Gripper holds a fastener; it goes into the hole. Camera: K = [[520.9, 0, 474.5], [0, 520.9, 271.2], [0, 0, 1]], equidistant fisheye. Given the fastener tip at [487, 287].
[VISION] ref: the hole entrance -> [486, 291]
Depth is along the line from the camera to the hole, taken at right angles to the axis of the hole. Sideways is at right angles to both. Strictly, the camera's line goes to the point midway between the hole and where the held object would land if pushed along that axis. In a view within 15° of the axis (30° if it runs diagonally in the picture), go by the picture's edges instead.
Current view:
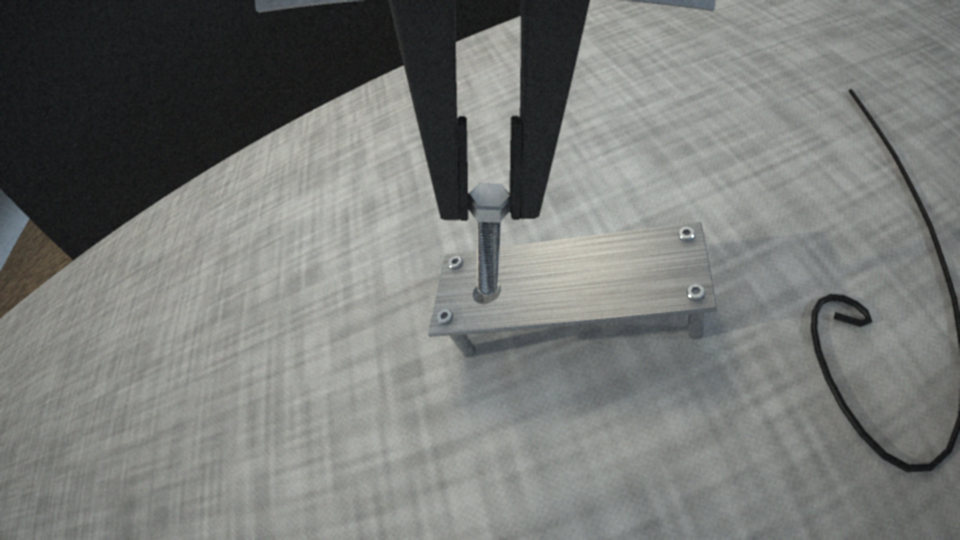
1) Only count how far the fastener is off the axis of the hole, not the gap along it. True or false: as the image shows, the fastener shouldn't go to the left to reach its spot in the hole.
False
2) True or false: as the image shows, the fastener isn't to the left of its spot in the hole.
True
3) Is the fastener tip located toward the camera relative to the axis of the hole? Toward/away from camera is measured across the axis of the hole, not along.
Yes
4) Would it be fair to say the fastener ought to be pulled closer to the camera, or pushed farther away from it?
pushed
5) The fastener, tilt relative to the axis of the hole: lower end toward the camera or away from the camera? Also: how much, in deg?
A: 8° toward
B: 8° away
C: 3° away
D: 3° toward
B
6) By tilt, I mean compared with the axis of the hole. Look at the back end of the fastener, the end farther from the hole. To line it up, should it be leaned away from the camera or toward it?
Away
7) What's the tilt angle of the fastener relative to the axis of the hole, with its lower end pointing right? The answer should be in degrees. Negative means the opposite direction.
-18
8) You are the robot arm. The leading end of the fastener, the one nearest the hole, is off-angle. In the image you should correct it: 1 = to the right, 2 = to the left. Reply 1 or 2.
1
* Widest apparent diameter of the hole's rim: 23 px
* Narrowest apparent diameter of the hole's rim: 17 px
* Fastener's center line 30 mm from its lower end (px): [489, 210]
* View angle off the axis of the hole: 42°
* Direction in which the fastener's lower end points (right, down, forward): [0.00, 0.64, 0.76]
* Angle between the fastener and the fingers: 19°
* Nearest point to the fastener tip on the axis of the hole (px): [471, 264]
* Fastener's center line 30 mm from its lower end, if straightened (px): [447, 215]
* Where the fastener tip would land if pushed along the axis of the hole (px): [502, 314]
